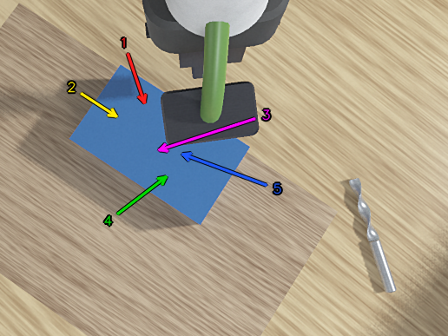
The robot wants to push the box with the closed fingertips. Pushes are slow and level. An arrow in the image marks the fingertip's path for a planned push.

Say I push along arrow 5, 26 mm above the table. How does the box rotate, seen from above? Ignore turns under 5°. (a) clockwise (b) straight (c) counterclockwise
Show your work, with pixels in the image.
The push goes from (265, 184) to (183, 154).
In the image, it goes mostly left.
The center of mass is at (160, 146).
The push's line passes through the center of mass.
Pushing left, through the center of mass, slides it with almost no turn.
Answer: b
